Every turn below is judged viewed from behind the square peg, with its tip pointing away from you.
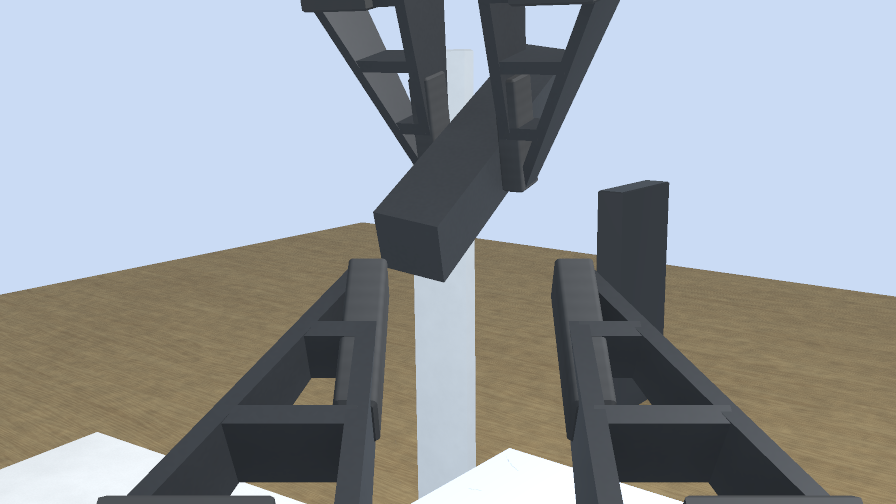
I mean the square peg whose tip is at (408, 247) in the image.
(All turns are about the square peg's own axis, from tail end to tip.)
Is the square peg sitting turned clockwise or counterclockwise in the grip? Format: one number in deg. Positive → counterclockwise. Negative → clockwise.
9

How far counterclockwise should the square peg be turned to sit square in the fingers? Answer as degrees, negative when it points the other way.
-9
